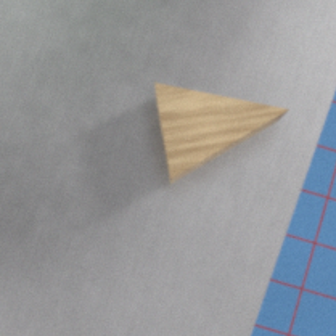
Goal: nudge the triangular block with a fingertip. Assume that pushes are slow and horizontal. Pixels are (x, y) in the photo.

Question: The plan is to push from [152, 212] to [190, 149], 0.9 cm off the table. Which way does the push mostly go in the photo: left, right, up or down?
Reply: up

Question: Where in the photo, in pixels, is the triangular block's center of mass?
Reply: [203, 129]

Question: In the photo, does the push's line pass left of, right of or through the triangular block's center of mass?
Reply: Through it

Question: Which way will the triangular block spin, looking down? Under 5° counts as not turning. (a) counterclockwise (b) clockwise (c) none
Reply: c
